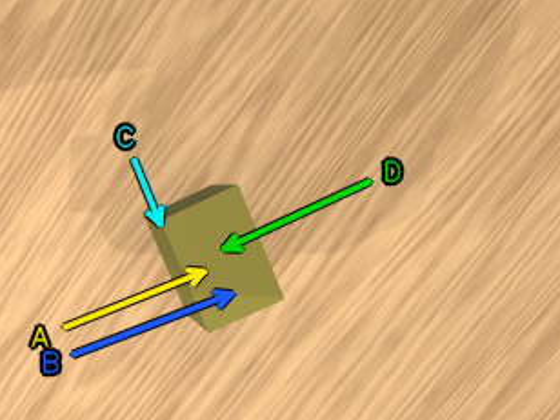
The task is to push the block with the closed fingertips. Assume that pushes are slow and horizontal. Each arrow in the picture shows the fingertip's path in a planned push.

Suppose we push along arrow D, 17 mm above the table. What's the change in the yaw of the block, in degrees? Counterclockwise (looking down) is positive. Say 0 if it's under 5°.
0
